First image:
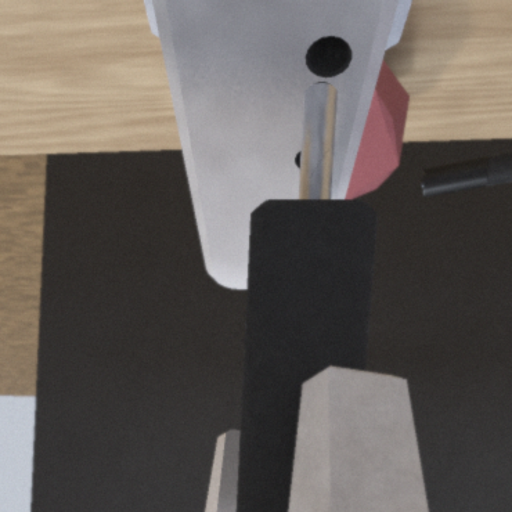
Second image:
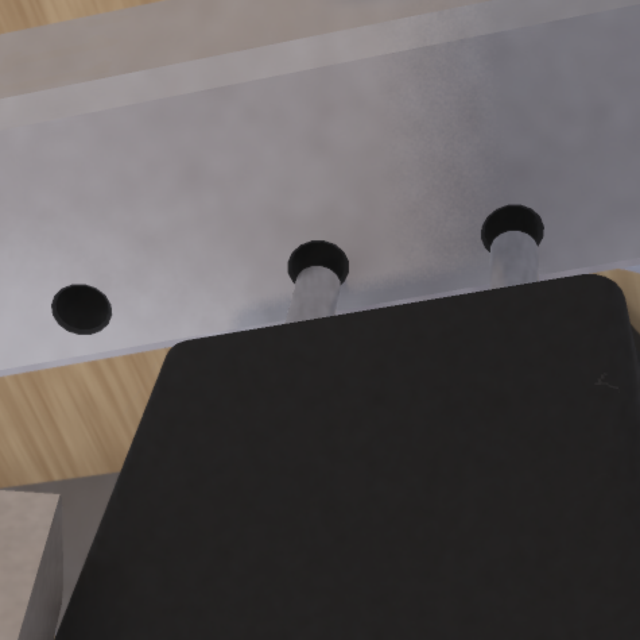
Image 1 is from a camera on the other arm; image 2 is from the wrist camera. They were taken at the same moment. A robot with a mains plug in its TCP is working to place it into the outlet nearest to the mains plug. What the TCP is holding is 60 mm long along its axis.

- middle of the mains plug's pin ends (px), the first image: (318, 135)
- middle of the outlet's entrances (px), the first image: (319, 115)
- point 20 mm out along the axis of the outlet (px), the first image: (311, 248)
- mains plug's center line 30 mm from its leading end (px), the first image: (305, 342)
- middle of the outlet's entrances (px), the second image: (414, 250)
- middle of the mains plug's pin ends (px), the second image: (414, 265)
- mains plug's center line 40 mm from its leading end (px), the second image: (376, 582)
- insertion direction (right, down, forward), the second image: [0.01, -0.49, 0.87]
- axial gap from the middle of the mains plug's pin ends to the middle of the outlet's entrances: 2.8 mm
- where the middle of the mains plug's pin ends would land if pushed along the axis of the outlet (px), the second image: (412, 250)
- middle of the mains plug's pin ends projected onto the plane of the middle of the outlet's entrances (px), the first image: (319, 116)
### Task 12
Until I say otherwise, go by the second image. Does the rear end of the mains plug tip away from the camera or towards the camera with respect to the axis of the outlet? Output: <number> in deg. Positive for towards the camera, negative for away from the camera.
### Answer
-1
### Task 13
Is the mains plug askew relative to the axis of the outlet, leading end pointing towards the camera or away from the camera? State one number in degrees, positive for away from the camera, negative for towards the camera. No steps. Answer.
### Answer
-1
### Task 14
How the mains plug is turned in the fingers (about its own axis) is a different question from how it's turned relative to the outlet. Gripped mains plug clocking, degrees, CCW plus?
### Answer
+21°
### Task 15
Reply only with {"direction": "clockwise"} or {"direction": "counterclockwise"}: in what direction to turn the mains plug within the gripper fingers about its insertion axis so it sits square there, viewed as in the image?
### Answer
{"direction": "clockwise"}
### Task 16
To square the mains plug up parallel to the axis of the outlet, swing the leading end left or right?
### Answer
left
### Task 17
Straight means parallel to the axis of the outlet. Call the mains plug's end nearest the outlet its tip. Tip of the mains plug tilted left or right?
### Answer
Right
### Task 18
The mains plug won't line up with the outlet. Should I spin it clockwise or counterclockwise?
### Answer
Spin it 4° clockwise.
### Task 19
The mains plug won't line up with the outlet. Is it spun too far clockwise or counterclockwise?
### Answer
It's spun 4° too far counterclockwise.
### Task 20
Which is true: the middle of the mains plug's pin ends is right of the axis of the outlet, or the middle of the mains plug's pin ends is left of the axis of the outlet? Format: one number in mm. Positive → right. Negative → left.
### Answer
-0.2
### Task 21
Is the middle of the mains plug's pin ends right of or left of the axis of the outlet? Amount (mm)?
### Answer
left, 0.2 mm
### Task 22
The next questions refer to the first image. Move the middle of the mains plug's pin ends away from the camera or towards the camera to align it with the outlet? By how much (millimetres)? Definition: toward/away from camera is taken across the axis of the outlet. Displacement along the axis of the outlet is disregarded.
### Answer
towards, 0.2 mm
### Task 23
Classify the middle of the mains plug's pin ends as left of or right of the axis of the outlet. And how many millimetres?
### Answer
0.0 mm
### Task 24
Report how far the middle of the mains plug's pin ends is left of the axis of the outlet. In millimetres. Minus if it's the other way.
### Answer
0.0
